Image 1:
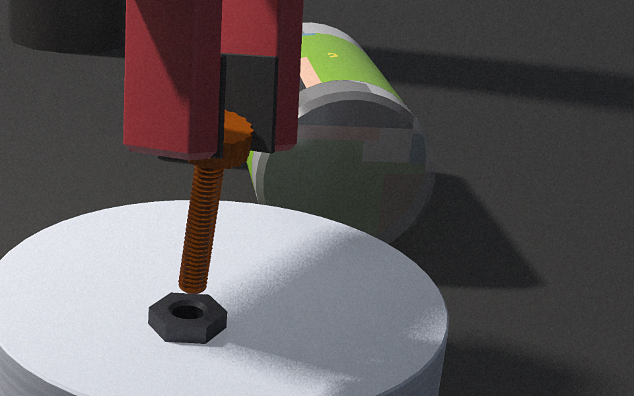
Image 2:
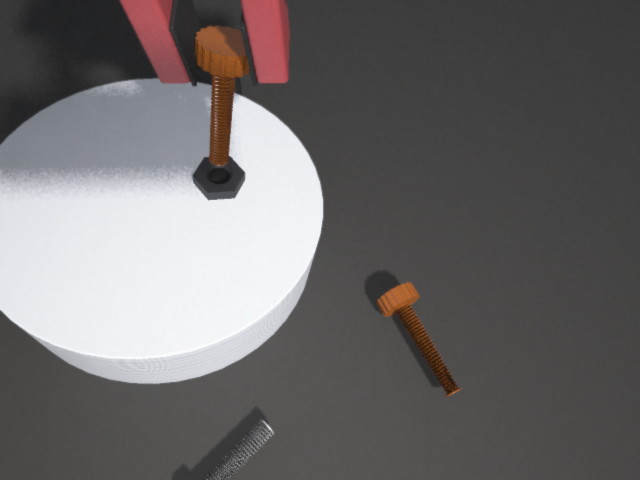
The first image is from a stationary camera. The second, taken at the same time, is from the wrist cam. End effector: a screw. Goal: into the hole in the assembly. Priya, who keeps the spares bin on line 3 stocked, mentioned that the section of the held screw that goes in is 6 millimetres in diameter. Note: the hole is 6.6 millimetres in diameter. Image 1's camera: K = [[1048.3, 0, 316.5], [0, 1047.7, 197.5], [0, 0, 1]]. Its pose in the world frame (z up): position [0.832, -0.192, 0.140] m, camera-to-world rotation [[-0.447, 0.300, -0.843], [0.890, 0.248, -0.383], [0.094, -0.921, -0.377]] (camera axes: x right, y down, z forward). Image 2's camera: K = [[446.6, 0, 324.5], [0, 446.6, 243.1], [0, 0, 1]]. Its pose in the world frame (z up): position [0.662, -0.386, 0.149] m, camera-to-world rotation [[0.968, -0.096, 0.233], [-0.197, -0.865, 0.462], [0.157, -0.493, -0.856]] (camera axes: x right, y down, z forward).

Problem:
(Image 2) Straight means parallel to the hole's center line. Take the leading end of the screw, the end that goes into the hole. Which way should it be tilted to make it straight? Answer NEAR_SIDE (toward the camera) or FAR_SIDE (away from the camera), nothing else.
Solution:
FAR_SIDE
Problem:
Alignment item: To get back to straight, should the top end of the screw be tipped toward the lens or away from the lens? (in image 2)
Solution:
The top end should be tipped 9° toward the lens.
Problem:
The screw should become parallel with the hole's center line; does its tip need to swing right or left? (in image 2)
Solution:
Right
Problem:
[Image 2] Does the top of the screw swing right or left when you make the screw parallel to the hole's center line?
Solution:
Left
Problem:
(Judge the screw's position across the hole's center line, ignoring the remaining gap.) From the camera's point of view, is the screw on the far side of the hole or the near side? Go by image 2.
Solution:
The far side
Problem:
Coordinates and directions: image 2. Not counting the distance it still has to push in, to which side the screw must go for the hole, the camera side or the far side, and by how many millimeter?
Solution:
To the camera side, 1 mm.
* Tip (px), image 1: [192, 286]
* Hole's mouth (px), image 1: [188, 309]
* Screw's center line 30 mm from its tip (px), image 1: [210, 162]
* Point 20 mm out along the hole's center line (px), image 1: [192, 222]
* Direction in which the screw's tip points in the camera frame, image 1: [-0.18, 0.84, 0.51]
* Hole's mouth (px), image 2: [219, 173]
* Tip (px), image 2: [218, 159]
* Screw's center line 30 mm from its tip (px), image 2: [224, 71]
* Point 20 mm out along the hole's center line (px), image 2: [215, 129]
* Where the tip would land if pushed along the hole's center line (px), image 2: [219, 171]
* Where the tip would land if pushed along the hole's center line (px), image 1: [190, 310]
